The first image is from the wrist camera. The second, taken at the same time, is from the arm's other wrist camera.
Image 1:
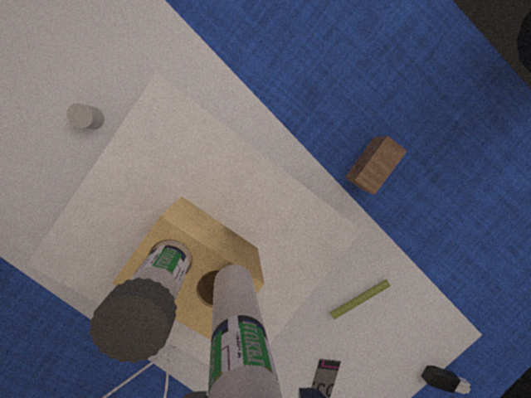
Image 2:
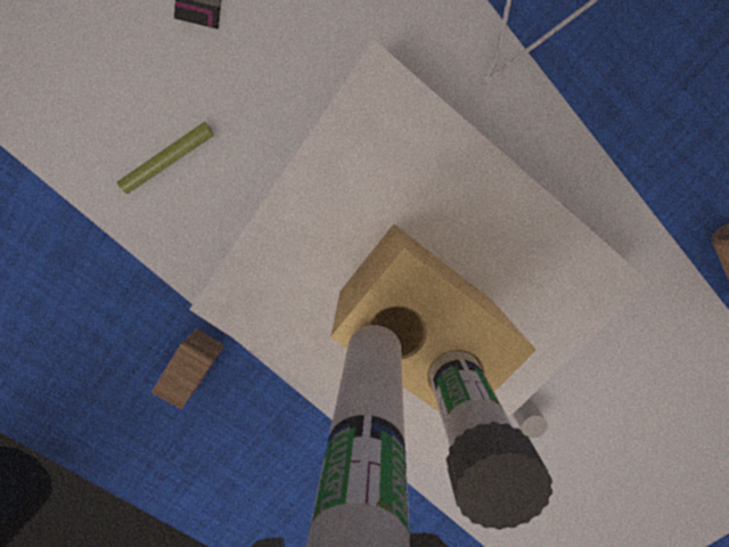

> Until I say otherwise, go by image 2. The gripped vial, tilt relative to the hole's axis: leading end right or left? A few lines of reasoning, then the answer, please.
Leading end at (374, 347)
50 mm back along its center line: (365, 453)
If it were straight, that would be at (378, 444)
The difference has a component of 13.6 px left
At about 4.02 px/mm, that's 13.6 / 4.02 = 3.4 mm
Its back end leans asin(3.4 / 50) = 4° that way, so its leading end points right
So: right

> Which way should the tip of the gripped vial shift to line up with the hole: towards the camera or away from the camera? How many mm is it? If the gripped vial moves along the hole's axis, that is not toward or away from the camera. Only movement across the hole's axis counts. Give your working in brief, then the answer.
Image 2: leading end at (374, 347), hole at (396, 333)
Image 1: leading end at (233, 282), hole at (217, 289)
Let g be the gap along the axis, d the offset away from image 2's camera, and s the offset to the right in image 2
s ≈ -8.9 mm
In image 2 it looks 3.8 mm out along the axis: 0.44 g + 0.89 d + 0.06 s = 3.8
In image 1 it looks -4.5 mm out along the axis: 0.5 g - 0.83 d + 0.24 s = -4.5
Solving: g = 1.8 mm, d = 4.0 mm
So: towards, 4.0 mm

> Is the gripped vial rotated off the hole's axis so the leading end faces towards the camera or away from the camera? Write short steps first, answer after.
Leading end at (374, 347)
50 mm back along its center line: (365, 453)
If it were straight, that would be at (378, 444)
The difference has a component of 8.0 px away from the camera
At about 3.32 px/mm, that's 8.0 / 3.32 = 2.4 mm
Its back end leans asin(2.4 / 50) = 3° that way, so its leading end points towards the camera
So: towards
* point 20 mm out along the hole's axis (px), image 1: (214, 312)
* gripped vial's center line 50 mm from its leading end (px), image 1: (239, 345)
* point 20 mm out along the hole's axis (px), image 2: (401, 360)
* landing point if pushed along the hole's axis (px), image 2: (374, 345)
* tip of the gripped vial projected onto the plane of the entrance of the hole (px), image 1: (233, 280)

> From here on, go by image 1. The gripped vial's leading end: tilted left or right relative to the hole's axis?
left

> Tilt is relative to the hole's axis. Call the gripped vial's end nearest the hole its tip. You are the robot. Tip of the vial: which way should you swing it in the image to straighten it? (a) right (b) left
a
